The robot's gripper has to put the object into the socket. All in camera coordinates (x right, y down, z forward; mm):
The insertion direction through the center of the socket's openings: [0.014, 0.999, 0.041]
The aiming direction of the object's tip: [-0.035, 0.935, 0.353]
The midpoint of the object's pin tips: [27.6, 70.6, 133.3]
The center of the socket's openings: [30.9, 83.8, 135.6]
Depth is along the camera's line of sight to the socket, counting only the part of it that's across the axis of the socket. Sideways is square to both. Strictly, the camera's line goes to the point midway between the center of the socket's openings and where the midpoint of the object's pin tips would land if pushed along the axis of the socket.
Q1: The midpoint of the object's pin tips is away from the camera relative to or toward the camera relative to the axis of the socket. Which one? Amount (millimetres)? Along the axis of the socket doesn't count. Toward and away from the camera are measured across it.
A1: toward, 2.4 mm
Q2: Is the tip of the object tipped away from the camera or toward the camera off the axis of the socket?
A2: away
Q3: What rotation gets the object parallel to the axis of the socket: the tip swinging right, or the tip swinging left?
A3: right
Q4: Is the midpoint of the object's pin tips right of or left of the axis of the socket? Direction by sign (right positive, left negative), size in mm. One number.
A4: -2.7
